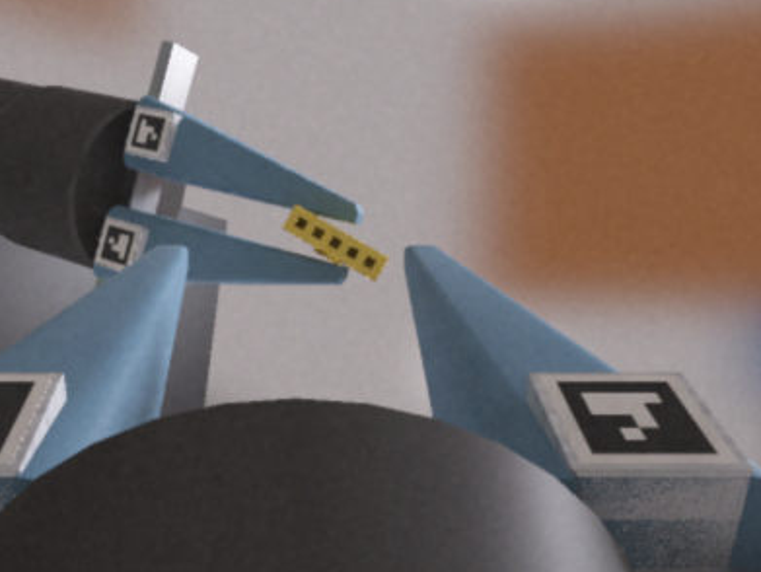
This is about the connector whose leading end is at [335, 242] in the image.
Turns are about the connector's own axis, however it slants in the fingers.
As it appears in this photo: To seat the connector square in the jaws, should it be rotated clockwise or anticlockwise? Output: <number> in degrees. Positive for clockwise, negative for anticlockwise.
-15

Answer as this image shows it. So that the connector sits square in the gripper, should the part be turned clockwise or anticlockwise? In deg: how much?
15° anticlockwise

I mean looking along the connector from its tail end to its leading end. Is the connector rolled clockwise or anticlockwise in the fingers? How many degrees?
15° anticlockwise

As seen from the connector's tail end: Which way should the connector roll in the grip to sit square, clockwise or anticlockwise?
Clockwise
